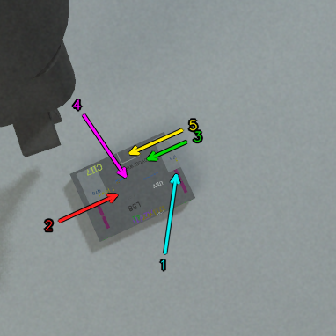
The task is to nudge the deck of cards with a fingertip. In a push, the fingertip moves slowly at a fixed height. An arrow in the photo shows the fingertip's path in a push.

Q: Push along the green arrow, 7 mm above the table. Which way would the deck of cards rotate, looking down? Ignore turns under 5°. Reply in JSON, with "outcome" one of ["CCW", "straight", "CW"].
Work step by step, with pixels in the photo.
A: The push goes from [186, 141] to [148, 158].
In the photo, it goes mostly left.
The center of mass is at [132, 187].
The push's line passes above the center of mass.
Pushing left, above the center of mass, turns it counterclockwise.
Answer: {"outcome": "CCW"}
